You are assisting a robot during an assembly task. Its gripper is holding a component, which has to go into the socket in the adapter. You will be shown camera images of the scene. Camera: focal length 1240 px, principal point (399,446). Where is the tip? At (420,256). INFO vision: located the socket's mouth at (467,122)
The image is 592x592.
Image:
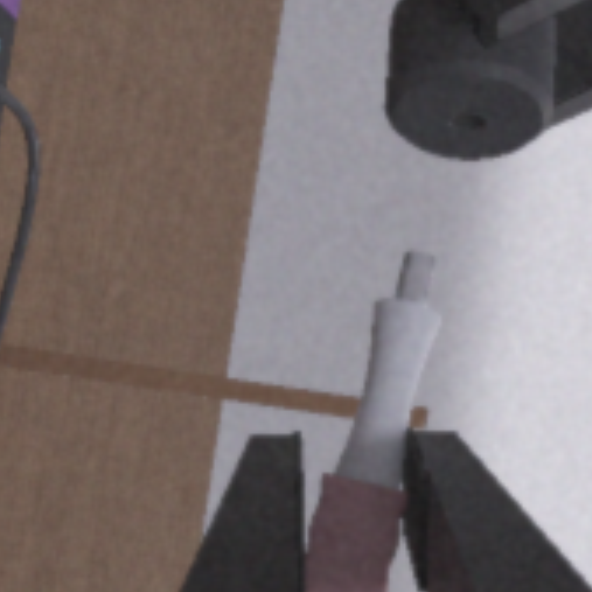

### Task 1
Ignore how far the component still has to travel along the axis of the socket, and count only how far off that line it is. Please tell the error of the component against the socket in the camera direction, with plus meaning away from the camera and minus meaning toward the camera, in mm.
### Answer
-5.1 mm
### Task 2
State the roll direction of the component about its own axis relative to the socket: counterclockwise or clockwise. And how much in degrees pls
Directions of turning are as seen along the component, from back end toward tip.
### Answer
Hard to tell from this view: somewhere between 19° clockwise and 27° counterclockwise. I'd look again from closer, or from another side.
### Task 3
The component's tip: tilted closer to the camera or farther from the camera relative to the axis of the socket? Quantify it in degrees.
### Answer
closer, 3°
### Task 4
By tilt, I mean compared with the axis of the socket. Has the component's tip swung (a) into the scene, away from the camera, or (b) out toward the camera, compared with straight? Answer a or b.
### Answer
b
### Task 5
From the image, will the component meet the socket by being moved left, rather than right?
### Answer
No
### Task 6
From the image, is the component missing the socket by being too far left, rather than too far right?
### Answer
Yes
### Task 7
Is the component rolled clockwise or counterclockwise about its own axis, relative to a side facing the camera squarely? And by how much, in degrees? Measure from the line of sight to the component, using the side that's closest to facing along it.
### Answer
Unclear from this view: somewhere between 18° clockwise and 29° counterclockwise. A closer look or another angle would help.
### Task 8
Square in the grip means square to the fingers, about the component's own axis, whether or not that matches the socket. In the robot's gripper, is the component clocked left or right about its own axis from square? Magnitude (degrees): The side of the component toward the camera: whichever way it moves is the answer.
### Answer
Unclear from this view: probably between 33° left and 14° right. I'd look again from closer, or from another side.
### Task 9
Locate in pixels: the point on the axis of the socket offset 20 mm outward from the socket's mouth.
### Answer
(462,246)
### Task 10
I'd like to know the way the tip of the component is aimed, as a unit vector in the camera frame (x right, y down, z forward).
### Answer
[0.22, -0.94, 0.26]
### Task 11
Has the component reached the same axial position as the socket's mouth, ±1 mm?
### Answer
no
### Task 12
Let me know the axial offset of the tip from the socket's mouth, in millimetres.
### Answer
24.5 mm
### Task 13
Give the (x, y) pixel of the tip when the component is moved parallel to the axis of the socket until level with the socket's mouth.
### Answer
(429,100)
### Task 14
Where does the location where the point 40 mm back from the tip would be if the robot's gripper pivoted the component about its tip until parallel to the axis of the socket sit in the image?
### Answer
(405,545)
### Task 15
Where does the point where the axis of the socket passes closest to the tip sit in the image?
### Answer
(460,275)
